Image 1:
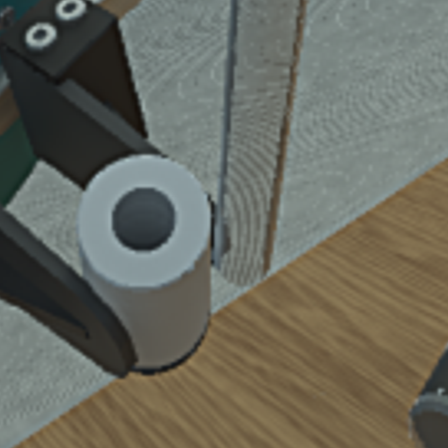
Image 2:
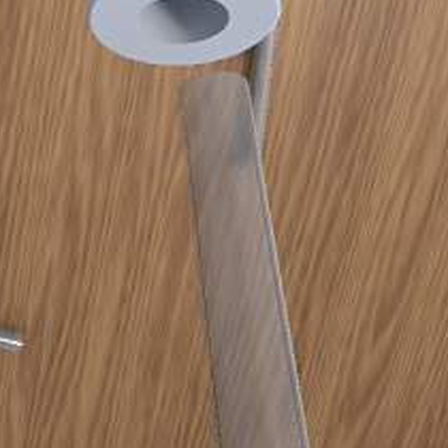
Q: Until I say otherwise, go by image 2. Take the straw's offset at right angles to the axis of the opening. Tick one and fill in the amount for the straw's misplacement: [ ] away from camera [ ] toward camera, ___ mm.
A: Away from camera, 16.1 mm
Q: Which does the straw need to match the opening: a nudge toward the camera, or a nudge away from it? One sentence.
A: It needs a nudge toward the camera.
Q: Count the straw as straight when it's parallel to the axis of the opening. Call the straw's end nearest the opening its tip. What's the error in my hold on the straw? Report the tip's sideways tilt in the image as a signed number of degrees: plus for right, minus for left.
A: -2.2°
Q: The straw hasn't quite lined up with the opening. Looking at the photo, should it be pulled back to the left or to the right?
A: It should be pulled back to the left.
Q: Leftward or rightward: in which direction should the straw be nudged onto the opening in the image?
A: Leftward
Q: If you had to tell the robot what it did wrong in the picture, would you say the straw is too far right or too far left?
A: I'd say it's too far right.
